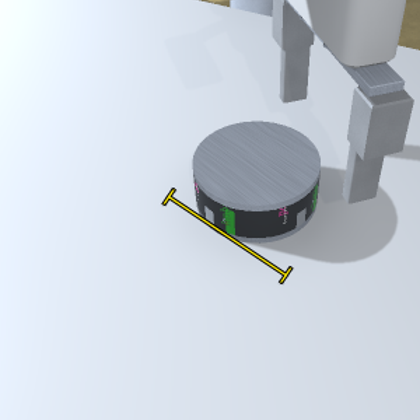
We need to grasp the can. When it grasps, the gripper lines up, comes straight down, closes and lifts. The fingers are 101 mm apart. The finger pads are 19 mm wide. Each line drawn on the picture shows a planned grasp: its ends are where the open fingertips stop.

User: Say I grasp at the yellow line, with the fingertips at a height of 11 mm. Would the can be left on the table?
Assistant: Yes.
